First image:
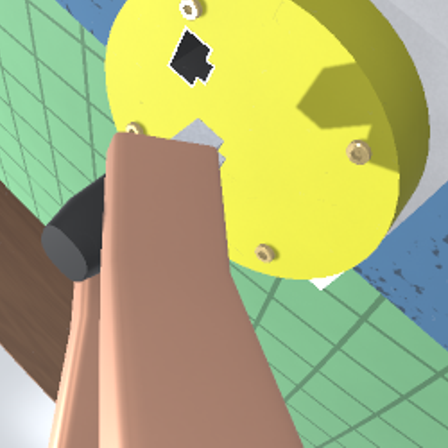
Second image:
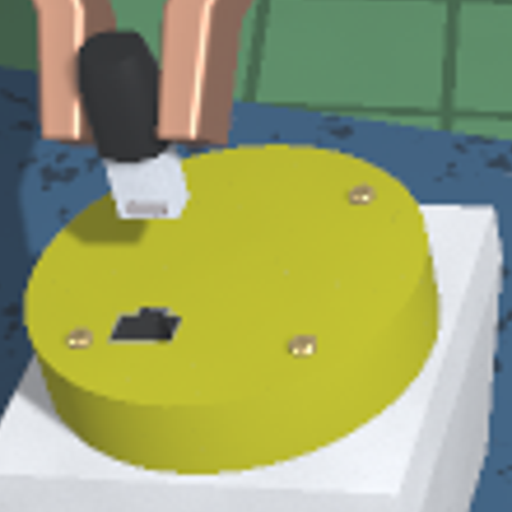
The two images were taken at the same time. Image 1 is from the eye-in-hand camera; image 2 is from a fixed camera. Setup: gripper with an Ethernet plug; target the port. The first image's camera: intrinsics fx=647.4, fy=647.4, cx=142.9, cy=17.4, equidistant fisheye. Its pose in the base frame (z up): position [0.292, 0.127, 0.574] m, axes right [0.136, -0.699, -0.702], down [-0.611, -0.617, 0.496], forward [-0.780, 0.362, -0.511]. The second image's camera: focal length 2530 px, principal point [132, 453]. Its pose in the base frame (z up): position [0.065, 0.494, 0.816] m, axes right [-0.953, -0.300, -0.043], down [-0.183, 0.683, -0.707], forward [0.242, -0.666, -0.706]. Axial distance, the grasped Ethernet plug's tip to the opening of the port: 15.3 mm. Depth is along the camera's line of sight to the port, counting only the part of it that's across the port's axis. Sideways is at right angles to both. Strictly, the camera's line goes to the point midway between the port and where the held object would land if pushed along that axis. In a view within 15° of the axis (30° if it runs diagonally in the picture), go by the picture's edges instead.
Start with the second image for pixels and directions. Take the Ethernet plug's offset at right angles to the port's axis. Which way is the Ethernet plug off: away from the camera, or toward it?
away
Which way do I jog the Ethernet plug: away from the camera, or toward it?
toward
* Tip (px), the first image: [201, 146]
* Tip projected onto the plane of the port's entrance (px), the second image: [172, 272]
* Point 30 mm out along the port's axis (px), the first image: [88, 124]
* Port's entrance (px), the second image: [145, 328]
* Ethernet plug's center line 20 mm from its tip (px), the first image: [130, 202]
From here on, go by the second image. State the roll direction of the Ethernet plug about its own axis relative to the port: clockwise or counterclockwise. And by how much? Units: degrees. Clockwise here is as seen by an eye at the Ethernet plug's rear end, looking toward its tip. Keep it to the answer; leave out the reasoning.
0°
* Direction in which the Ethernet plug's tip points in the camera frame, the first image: [0.66, -0.37, 0.65]
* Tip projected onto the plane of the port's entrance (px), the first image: [246, 109]
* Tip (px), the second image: [154, 208]
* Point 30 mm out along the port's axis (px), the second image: [108, 199]
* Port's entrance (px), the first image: [189, 57]
